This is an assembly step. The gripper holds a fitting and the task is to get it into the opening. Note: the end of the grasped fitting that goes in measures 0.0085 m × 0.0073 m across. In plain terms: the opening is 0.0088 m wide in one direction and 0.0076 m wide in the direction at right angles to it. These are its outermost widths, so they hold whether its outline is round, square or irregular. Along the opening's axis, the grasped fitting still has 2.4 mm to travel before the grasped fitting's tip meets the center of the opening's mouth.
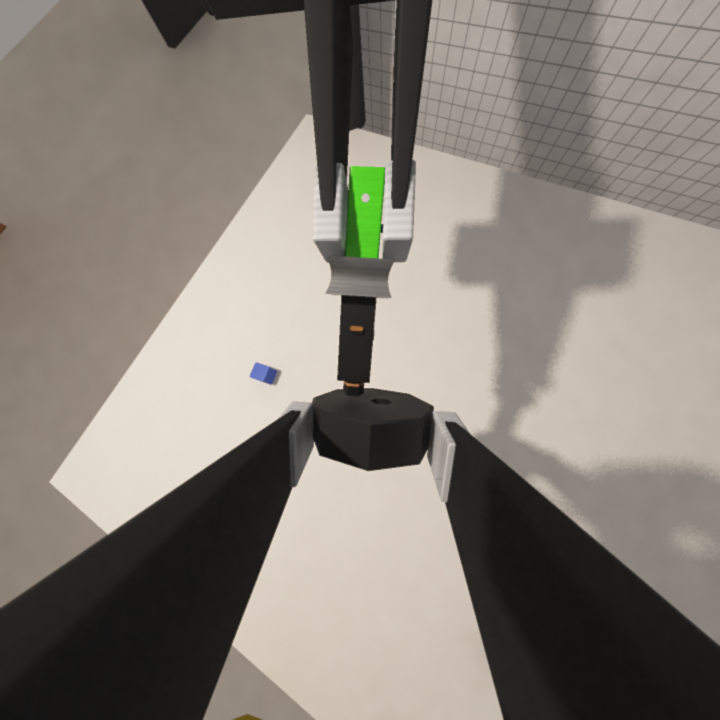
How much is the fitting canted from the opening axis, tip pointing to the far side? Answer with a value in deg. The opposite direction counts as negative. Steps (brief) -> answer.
Tip at [353, 393]
50 mm back along its center line: [362, 261]
If it were straight, that would be at [359, 264]
The difference has a component of 3.8 px to the near side
At about 0.72 px/mm, that's 3.8 / 0.72 = 5.3 mm
Its tail end leans asin(5.3 / 50) = 6° that way, so its tip points to the far side
So: 6
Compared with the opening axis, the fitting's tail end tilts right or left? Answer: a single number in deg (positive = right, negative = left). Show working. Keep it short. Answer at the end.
Tip at [353, 393]
50 mm back along its center line: [362, 261]
If it were straight, that would be at [359, 264]
The difference has a component of 3.6 px right
At about 2.71 px/mm, that's 3.6 / 2.71 = 1.3 mm
Its tail end leans asin(1.3 / 50) = 1° that way, so its tip points left
So: 1
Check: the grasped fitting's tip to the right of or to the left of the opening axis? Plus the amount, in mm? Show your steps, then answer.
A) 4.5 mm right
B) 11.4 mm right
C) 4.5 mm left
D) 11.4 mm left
Tip at [353, 393], opening at [381, 401]
Gap along the axis ≈ 2.4 mm
Pushed straight in, it lands at [352, 398]
Its miss has a component of 28.4 px left
Scale that way ≈ 2.49 px/mm
Offset = 28.4 / 2.49 = 11.4 mm
So: D
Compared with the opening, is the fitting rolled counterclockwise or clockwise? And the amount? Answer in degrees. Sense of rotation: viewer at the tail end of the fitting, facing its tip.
counterclockwise, 1°
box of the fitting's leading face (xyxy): [343, 390, 362, 396]
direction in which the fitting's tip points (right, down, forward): [-0.06, 0.97, 0.24]
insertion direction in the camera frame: [-0.04, 0.99, 0.13]
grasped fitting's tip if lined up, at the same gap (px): [381, 395]
